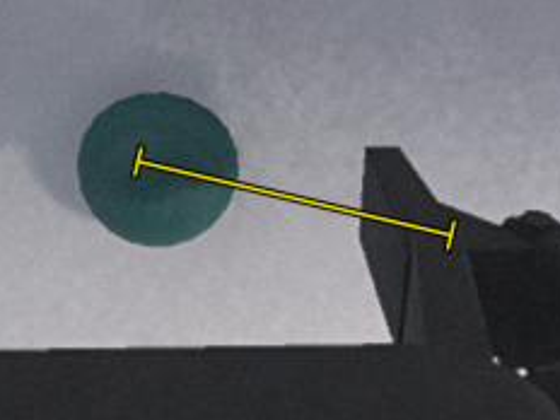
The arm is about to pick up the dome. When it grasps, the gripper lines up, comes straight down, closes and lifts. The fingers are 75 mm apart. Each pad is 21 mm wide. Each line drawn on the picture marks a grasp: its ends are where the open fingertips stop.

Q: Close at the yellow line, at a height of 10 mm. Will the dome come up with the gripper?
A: No
